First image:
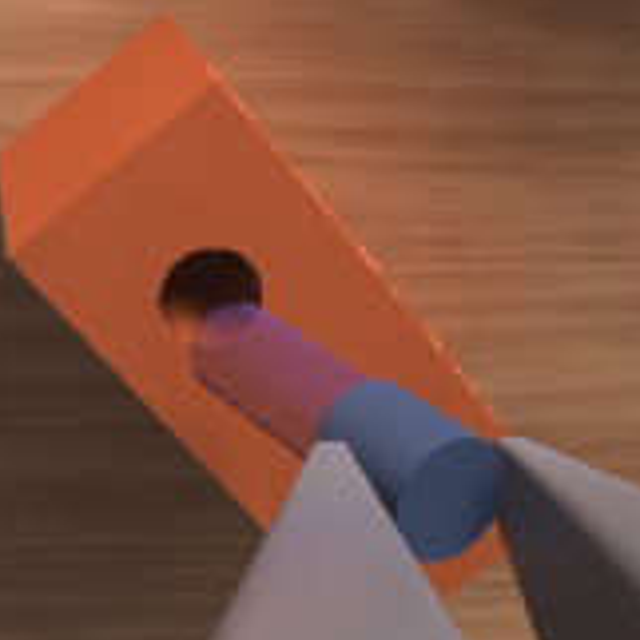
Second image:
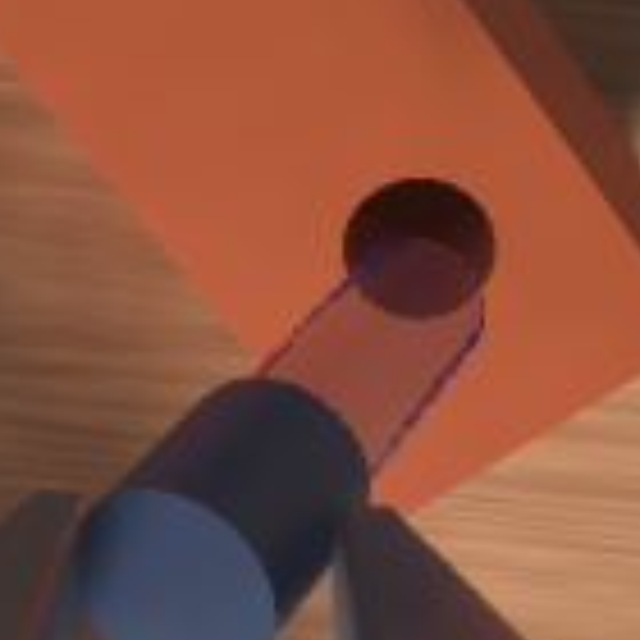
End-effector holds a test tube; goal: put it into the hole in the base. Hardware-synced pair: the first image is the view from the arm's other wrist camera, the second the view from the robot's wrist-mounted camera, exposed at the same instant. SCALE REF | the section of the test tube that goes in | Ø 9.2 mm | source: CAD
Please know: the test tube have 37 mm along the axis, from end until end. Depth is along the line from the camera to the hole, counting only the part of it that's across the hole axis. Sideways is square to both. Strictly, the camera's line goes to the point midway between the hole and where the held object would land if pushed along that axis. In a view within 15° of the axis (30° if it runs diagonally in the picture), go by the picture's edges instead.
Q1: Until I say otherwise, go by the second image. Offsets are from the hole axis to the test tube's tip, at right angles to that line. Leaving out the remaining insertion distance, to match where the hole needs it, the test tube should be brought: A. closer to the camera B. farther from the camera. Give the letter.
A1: B
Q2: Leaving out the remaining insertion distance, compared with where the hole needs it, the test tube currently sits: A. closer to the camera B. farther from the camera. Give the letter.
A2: A
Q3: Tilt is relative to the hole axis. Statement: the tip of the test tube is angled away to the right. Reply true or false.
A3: true
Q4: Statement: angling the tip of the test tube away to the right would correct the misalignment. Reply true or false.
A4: false
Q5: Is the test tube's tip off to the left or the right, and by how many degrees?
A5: The right, 20°
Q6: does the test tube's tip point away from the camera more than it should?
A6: yes
